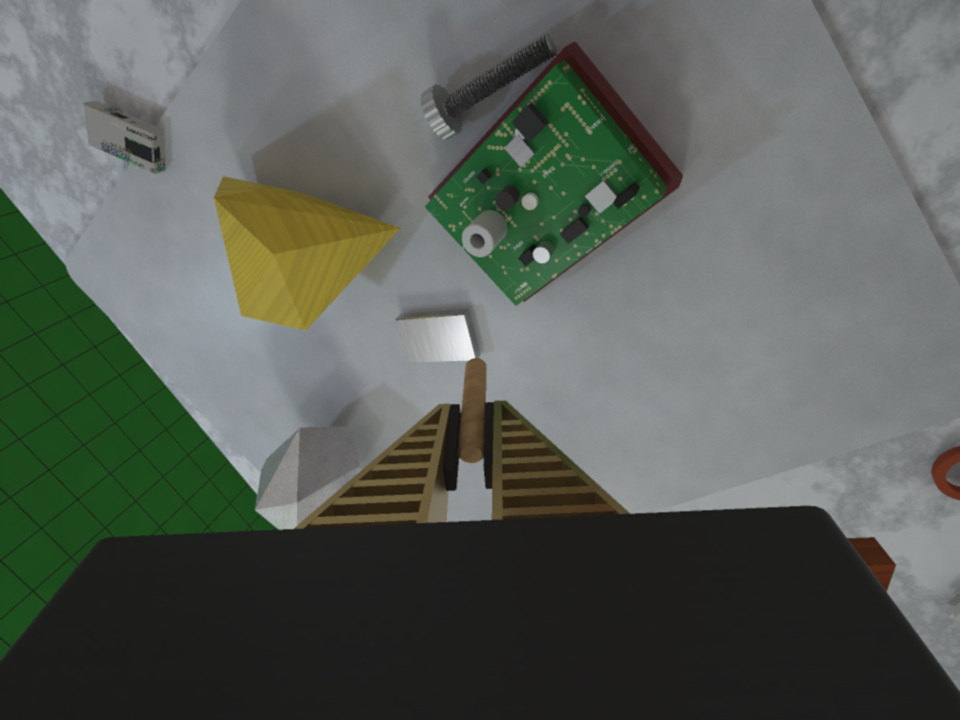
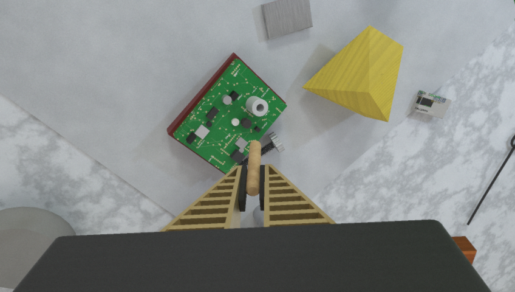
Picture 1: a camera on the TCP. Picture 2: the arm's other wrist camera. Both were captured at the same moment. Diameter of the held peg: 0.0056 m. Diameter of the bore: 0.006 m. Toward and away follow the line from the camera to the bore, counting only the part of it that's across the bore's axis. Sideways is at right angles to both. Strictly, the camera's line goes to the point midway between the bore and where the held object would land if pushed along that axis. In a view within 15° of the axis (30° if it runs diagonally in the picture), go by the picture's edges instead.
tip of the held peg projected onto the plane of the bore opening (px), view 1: (555, 251)
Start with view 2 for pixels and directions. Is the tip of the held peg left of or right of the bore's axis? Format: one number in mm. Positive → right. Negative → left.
-30.5
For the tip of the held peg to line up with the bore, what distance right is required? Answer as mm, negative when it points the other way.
30.5
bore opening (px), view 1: (477, 241)
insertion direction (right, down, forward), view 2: [-0.35, -0.30, 0.89]
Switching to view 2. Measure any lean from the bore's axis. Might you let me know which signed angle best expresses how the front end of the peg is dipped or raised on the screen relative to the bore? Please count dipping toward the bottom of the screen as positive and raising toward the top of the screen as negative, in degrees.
-8.9°
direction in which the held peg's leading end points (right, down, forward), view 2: [0.02, -0.46, 0.89]
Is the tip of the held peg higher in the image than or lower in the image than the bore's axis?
lower
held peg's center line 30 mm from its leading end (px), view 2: (253, 179)
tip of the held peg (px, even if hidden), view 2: (255, 144)
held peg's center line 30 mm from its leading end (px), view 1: (472, 431)
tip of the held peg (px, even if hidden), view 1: (476, 366)
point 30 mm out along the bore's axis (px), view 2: (276, 117)
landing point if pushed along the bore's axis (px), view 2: (220, 113)
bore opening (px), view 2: (260, 108)
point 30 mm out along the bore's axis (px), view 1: (442, 276)
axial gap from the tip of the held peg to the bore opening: 73.2 mm
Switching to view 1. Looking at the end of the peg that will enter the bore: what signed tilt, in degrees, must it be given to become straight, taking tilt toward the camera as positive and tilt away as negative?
19.9°
